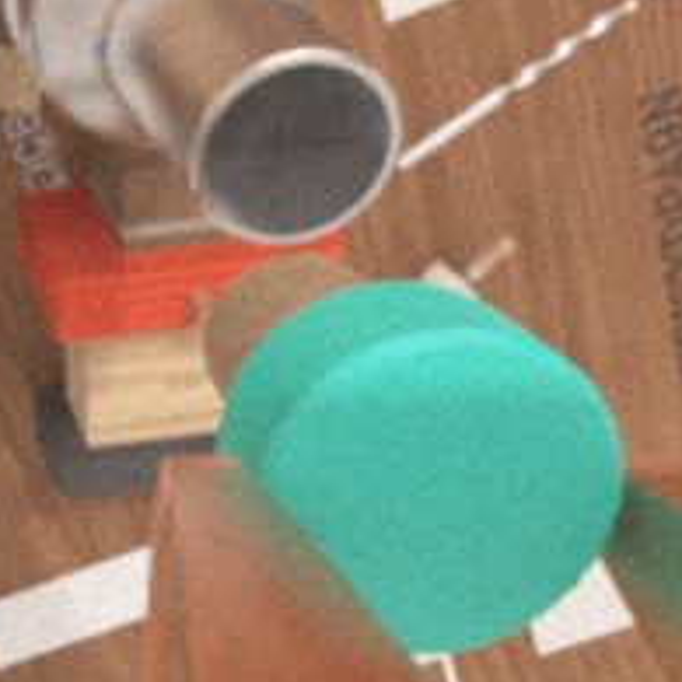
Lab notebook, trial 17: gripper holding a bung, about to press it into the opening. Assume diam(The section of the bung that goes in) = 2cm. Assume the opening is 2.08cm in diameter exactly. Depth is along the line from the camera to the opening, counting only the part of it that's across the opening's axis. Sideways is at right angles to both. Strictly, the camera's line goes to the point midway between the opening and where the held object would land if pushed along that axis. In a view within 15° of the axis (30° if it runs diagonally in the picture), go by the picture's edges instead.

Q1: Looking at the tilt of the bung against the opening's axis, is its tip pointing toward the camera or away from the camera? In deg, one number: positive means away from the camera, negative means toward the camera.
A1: 12
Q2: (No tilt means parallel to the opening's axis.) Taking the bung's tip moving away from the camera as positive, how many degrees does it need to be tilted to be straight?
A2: -12°
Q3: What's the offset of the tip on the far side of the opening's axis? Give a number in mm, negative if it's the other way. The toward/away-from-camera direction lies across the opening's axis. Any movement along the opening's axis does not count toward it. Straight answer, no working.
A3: 6
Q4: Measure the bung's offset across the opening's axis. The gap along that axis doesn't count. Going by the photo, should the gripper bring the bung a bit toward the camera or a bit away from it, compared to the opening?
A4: A bit toward the camera, 6 mm.
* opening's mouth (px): [297, 152]
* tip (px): [293, 339]
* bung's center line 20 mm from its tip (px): [364, 417]
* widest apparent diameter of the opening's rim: 198 px
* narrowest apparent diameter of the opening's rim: 160 px
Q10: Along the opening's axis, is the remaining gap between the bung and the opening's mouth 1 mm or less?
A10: no
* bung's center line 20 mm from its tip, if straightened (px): [375, 456]
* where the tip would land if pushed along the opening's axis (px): [231, 250]
